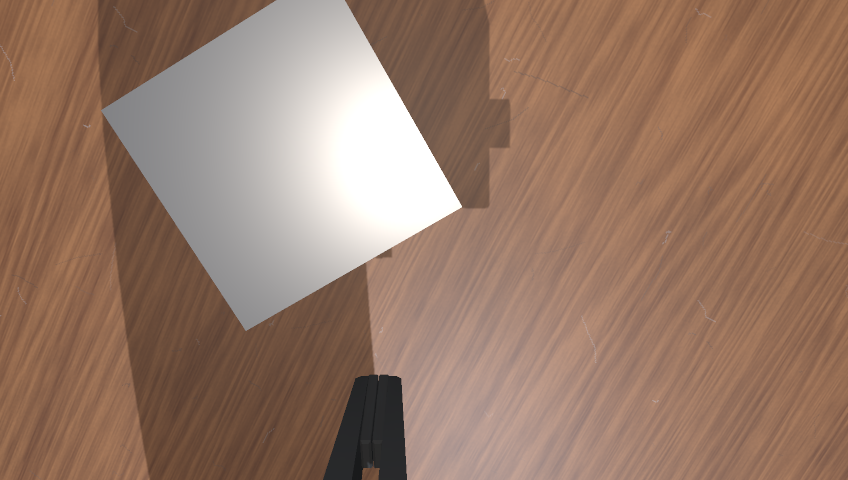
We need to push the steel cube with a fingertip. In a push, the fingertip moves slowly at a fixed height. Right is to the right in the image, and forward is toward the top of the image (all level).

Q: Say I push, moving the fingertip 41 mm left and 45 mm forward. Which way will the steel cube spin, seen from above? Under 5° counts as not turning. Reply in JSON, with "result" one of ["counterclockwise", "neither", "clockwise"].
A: {"result": "clockwise"}

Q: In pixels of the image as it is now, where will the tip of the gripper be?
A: [191, 193]

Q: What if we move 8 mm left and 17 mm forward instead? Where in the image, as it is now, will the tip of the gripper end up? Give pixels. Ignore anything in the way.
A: [345, 316]

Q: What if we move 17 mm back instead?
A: [380, 453]

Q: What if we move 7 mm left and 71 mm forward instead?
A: [341, 71]

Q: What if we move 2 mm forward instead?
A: [379, 380]

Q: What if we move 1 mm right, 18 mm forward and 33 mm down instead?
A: [391, 279]
